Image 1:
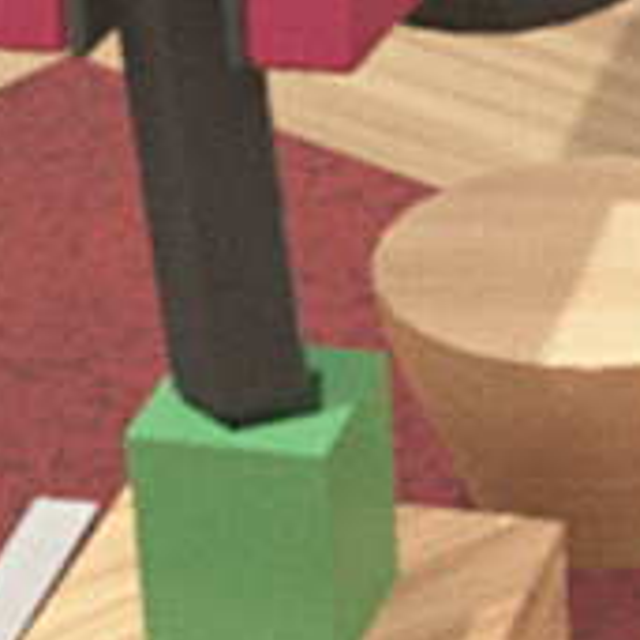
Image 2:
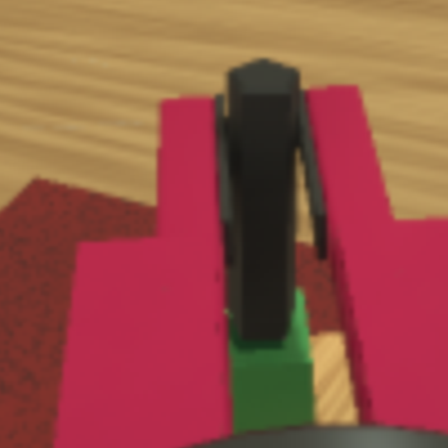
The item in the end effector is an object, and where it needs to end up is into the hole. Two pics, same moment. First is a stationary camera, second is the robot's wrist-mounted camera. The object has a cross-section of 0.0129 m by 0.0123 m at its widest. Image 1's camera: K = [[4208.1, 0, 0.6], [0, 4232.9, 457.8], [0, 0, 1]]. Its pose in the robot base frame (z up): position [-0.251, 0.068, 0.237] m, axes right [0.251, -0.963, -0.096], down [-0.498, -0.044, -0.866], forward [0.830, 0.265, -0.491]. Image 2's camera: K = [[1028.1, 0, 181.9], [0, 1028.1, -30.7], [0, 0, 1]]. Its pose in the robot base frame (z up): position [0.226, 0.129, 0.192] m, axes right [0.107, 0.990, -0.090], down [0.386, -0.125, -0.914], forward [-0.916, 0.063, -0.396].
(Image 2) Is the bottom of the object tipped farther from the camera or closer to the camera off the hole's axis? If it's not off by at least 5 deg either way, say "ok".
ok

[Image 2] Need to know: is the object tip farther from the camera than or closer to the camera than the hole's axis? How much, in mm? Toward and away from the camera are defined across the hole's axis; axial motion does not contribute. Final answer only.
0.5 mm farther

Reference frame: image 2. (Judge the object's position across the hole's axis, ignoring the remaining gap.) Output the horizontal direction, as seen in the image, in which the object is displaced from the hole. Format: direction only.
right

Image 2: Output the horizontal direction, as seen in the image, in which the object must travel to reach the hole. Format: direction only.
left

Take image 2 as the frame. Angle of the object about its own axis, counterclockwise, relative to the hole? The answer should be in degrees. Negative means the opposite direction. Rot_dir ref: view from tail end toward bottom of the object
0

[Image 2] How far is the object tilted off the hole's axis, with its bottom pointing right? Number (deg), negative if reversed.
-4

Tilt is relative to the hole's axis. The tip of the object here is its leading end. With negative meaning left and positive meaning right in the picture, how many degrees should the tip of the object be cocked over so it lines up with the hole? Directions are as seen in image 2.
4°
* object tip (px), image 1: (248, 390)
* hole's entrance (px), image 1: (257, 393)
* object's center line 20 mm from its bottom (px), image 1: (218, 190)
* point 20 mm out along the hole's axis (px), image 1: (242, 195)
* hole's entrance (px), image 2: (258, 326)
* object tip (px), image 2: (261, 322)
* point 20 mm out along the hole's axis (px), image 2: (251, 241)
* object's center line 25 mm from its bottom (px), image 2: (262, 214)
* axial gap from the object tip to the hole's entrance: 0.5 mm
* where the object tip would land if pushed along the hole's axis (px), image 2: (262, 324)
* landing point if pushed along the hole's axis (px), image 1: (248, 395)
